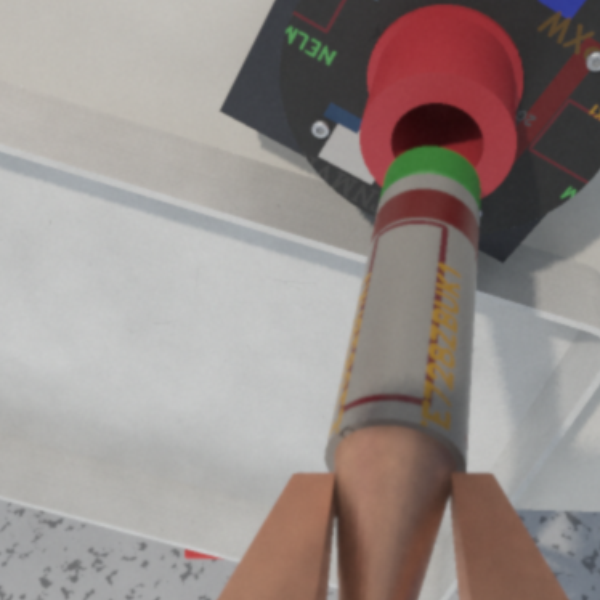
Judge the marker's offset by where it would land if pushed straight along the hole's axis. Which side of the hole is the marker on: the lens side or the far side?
the far side
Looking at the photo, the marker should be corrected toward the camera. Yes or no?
Yes
